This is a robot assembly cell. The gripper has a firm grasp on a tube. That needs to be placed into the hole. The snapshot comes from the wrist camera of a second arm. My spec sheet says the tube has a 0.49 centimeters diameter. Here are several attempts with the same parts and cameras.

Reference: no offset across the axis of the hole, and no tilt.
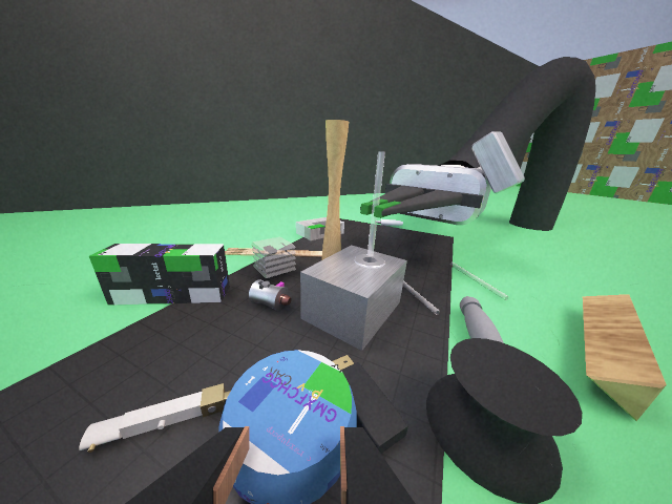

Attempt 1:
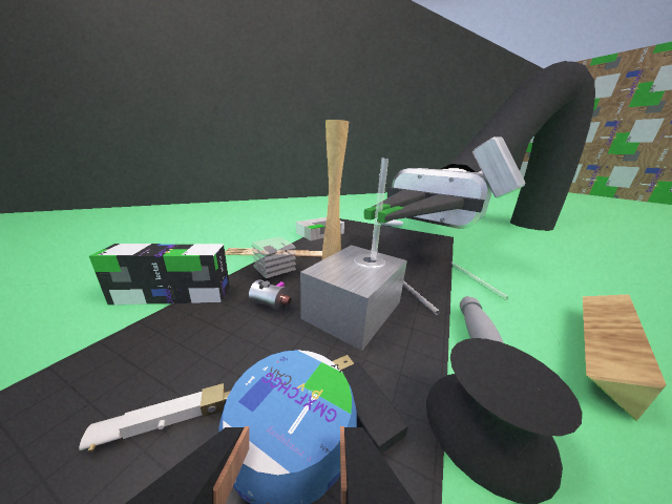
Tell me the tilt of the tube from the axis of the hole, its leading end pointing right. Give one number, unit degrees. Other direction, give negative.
0.0

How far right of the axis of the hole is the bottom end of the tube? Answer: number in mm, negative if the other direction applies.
2.8

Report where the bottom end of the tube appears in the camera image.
[373, 259]

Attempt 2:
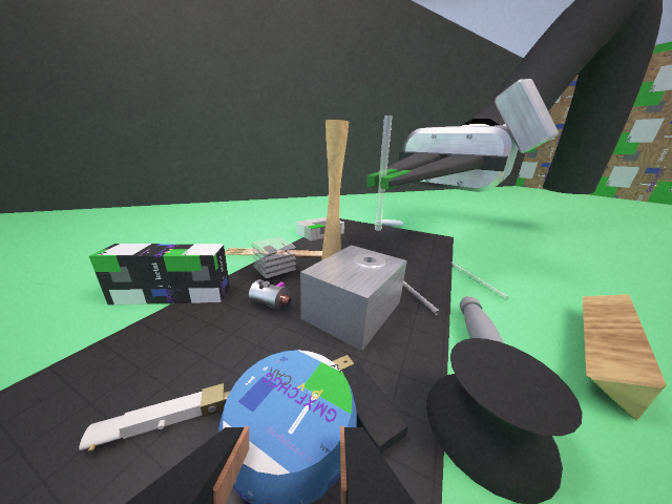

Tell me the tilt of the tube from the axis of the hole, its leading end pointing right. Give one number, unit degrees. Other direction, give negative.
1.6

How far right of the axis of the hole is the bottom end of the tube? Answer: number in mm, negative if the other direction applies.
3.8

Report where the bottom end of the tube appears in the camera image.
[378, 229]

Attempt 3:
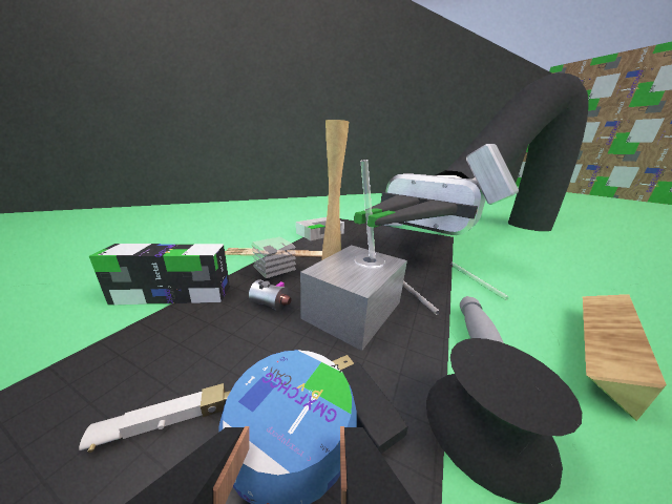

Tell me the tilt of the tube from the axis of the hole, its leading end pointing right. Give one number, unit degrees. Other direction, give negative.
9.3

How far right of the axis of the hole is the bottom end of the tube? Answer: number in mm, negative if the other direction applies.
2.0

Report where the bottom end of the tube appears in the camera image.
[372, 257]

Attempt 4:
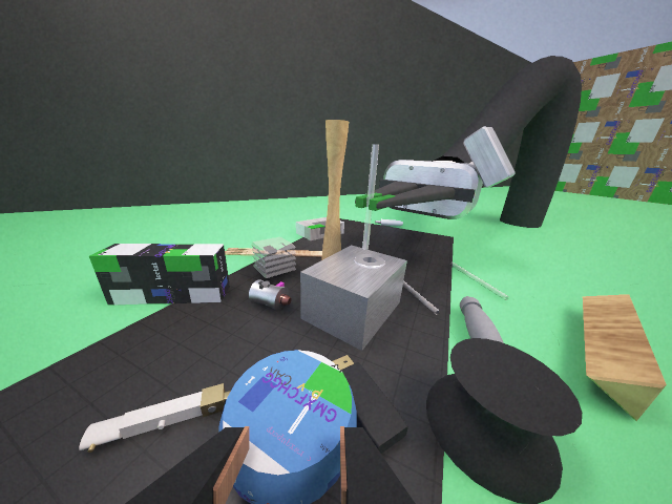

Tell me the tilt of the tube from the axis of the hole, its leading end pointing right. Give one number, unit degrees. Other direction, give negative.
0.1

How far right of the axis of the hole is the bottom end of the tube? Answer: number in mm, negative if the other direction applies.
-4.5

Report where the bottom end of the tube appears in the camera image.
[365, 248]

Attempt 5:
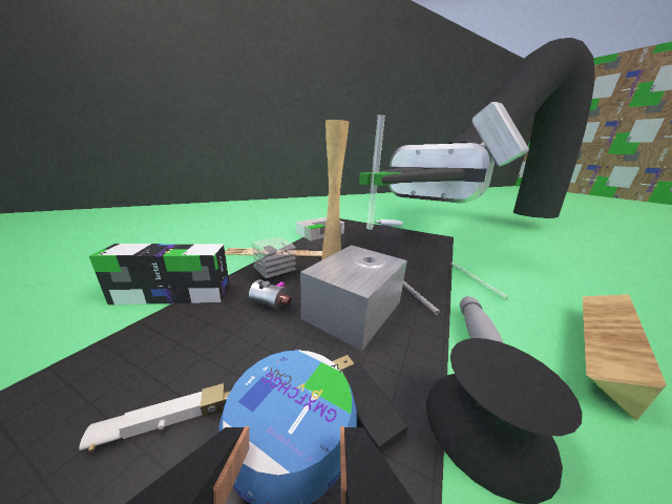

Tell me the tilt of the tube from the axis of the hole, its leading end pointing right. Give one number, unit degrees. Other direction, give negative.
0.0

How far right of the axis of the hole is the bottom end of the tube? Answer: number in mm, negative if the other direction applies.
-2.7

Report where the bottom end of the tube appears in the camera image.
[369, 228]
